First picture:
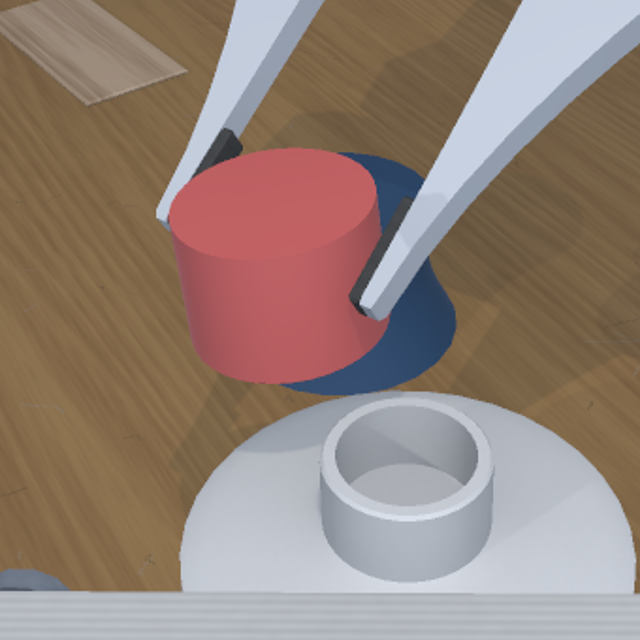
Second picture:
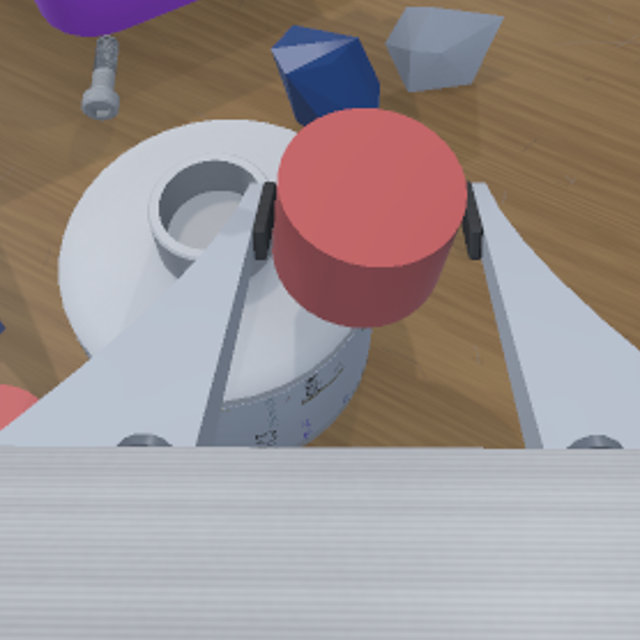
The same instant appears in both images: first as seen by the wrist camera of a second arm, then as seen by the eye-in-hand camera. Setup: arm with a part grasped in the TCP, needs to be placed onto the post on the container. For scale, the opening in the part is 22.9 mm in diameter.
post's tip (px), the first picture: [406, 453]
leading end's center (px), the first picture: [290, 321]
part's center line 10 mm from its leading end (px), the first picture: [281, 260]
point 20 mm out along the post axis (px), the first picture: [406, 326]
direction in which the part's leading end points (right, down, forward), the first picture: [0.11, 0.89, 0.43]
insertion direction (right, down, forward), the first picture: [0.02, 0.89, 0.46]
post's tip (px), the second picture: [211, 203]
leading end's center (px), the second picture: [357, 249]
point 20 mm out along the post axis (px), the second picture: [196, 135]
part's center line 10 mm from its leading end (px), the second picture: [364, 217]
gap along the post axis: 3 mm
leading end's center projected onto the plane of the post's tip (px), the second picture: [356, 259]
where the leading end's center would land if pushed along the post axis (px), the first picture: [291, 341]
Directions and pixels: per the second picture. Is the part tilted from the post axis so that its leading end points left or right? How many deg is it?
left, 5°
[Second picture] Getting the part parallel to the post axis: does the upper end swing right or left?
left
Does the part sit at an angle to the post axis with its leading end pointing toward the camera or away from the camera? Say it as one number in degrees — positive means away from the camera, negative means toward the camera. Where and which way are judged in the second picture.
-1
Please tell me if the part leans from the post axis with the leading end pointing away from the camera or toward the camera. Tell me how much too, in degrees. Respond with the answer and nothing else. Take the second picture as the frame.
toward, 1°
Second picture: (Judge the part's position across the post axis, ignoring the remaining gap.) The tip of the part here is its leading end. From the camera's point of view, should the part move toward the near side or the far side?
Toward the far side.
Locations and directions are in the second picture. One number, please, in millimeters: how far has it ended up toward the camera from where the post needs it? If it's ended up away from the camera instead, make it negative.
+14 mm
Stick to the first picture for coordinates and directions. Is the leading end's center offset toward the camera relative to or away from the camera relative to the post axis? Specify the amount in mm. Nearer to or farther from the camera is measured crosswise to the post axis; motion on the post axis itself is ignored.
away, 23 mm
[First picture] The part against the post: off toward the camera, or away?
away
